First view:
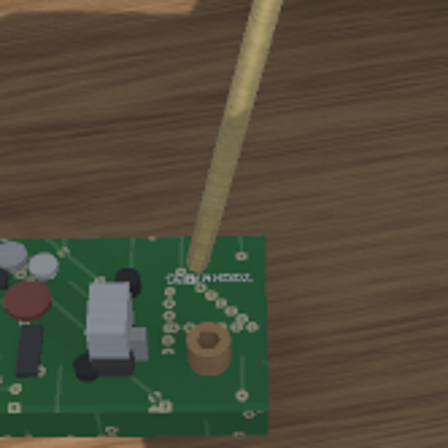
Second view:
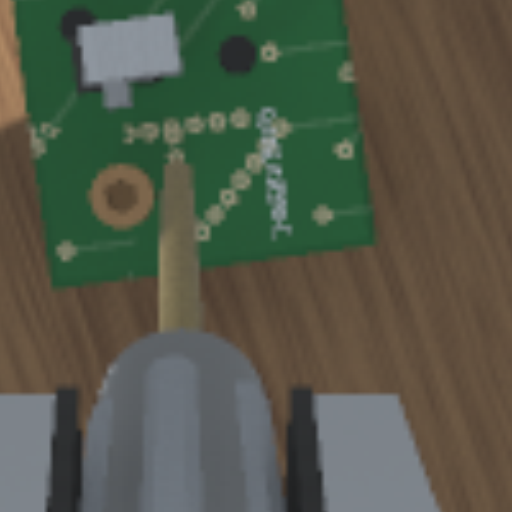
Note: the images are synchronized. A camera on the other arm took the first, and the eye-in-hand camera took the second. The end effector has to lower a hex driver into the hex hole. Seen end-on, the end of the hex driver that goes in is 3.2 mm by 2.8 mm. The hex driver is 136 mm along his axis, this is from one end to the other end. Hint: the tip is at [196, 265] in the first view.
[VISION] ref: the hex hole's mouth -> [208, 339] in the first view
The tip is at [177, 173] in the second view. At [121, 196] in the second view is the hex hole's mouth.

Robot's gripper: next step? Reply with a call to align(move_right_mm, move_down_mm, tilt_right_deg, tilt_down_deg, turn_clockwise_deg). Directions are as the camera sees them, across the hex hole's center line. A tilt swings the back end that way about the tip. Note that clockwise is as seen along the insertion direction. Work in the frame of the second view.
align(-6.1, 2.4, -2, -12, -8)
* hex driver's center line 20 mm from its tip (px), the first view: [223, 166]
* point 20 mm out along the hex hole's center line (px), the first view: [203, 250]
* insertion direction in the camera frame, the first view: [0.04, 0.55, 0.84]
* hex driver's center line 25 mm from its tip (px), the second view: [178, 234]
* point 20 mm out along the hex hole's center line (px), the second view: [108, 198]
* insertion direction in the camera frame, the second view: [0.04, -0.04, 1.00]
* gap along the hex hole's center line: 9.5 mm
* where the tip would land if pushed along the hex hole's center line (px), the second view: [180, 173]
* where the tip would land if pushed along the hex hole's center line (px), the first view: [199, 306]
